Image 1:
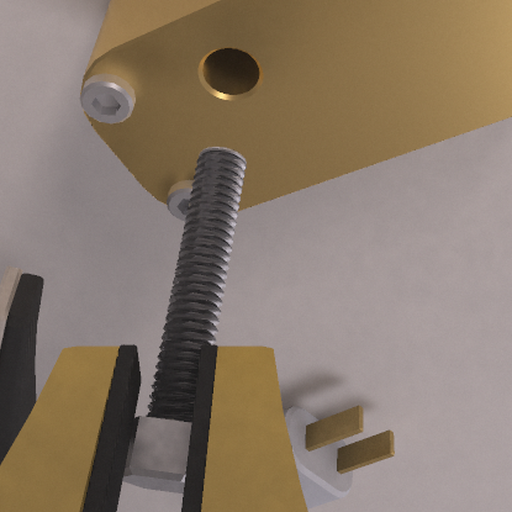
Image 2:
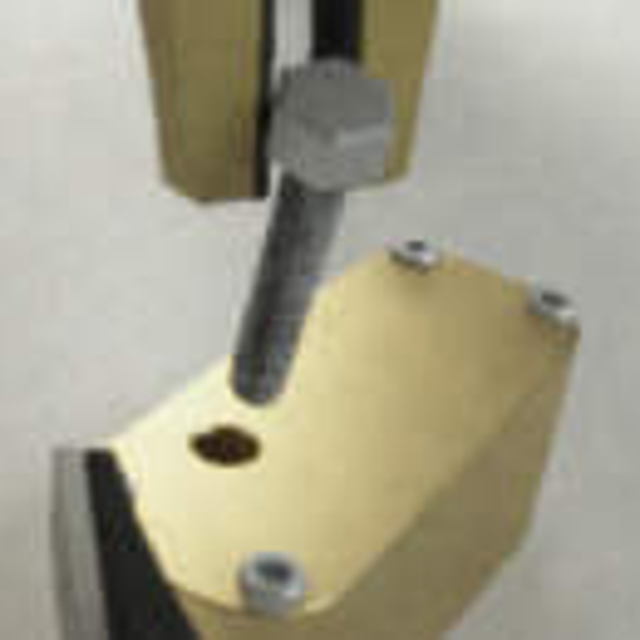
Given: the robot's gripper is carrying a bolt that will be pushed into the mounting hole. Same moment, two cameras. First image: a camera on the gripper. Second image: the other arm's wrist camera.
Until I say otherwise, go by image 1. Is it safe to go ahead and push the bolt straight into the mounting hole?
No. Swing the bolt's tail end 20° towards the camera, pivoting on its tip. Move the bolt 0.6 mm left and 4.6 mm towards the camera. Then push it straight in.
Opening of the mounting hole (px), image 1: (230, 74)
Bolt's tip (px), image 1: (222, 158)
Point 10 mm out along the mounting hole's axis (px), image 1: (222, 125)
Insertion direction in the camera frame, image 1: [0.05, -0.70, 0.71]
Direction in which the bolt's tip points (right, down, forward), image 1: [0.13, -0.89, 0.44]
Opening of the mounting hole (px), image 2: (224, 444)
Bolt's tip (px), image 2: (255, 385)
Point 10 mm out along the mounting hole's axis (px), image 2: (234, 364)
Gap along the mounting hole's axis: 10.4 mm
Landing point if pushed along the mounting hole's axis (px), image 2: (244, 470)
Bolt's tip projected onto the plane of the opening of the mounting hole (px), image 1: (231, 104)
